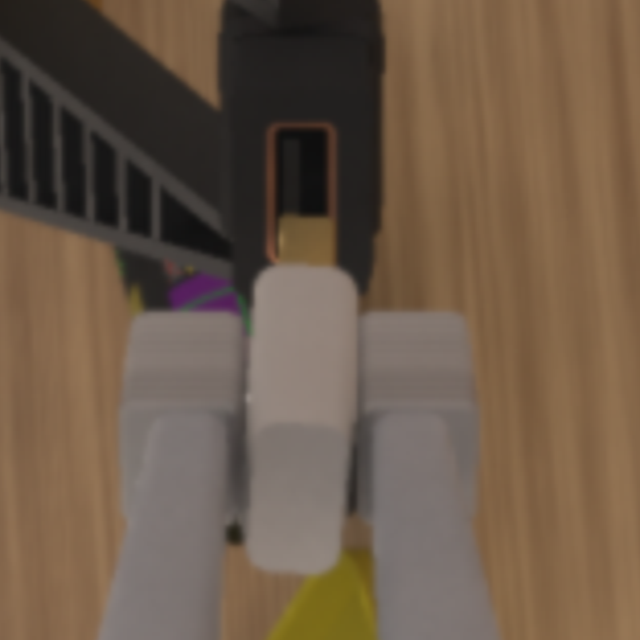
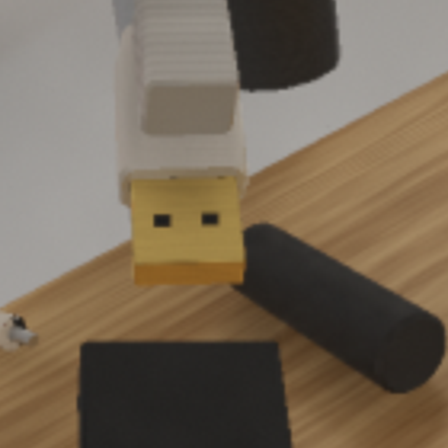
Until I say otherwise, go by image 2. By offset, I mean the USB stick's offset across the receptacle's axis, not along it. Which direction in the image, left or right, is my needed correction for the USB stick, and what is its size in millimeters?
Left, 2.4 mm
